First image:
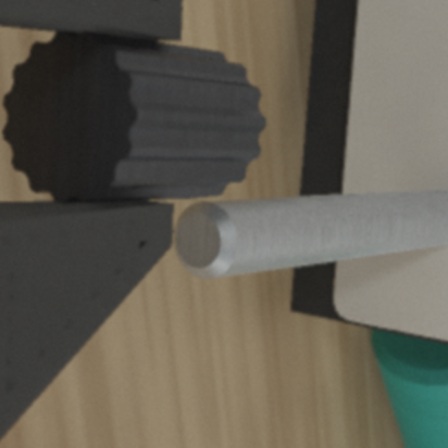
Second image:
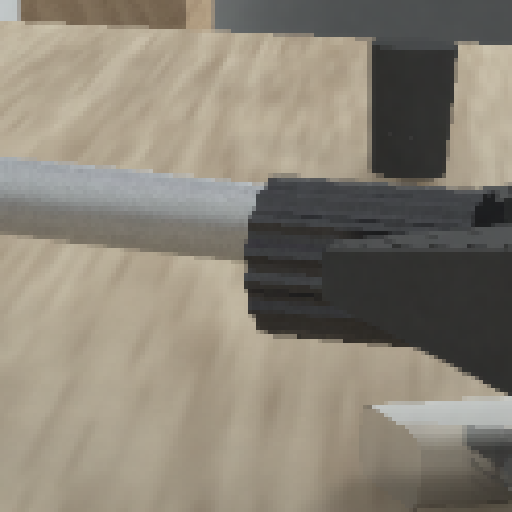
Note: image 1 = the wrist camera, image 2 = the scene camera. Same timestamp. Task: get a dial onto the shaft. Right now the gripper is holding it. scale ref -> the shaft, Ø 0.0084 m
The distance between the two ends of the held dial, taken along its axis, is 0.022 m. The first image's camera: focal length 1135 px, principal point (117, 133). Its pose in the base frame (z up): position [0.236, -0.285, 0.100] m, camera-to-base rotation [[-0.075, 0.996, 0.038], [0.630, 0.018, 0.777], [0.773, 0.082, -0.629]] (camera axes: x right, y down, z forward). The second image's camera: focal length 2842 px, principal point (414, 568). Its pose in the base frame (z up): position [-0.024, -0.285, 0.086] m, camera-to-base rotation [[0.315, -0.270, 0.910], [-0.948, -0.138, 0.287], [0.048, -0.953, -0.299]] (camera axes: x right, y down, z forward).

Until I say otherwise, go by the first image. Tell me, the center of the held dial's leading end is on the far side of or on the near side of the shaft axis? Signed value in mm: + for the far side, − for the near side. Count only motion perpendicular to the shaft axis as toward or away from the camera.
-1.2
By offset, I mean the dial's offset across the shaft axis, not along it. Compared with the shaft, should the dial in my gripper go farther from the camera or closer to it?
It should go farther from the camera.
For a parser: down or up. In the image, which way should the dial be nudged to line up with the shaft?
down
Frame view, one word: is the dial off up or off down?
up
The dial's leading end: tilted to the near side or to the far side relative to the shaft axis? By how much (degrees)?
Far side, 2°
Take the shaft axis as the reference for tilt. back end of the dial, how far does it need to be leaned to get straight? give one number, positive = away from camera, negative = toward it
+2°
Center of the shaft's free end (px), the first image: (198, 240)
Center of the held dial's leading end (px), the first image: (200, 123)
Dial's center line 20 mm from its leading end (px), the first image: (82, 117)
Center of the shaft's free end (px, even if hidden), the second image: (310, 229)
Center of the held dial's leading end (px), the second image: (272, 255)
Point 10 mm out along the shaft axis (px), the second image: (401, 239)
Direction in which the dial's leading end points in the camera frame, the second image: [-0.95, -0.11, 0.30]
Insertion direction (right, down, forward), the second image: [-0.95, -0.14, 0.29]
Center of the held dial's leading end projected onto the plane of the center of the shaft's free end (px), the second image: (266, 254)
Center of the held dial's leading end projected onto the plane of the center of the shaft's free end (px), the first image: (203, 123)
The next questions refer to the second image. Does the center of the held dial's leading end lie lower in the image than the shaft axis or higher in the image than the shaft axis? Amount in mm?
Lower, 3.0 mm
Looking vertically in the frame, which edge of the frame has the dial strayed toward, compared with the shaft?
The bottom edge
